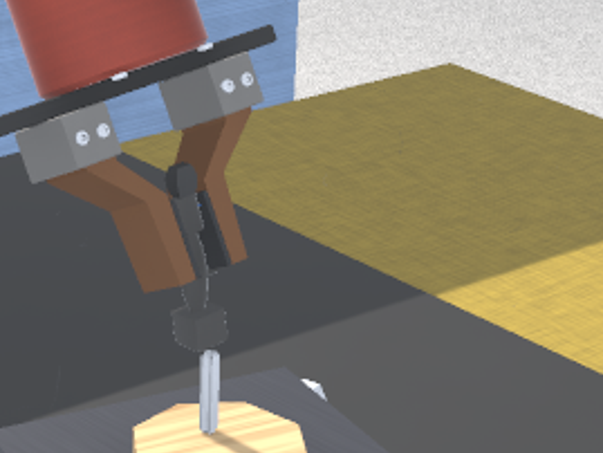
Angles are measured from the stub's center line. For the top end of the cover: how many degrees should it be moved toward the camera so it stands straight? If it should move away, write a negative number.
+3°

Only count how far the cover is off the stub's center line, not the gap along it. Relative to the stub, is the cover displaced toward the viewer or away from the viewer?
Toward the viewer

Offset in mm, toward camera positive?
2.5 mm

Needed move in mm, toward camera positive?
-2.5 mm

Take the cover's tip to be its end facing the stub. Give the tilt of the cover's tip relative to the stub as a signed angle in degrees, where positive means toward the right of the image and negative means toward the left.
+8°

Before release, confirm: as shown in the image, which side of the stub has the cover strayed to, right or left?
Left

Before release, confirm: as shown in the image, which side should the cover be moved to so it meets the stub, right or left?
Right

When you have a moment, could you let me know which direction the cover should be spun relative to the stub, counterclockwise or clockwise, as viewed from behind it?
Clockwise
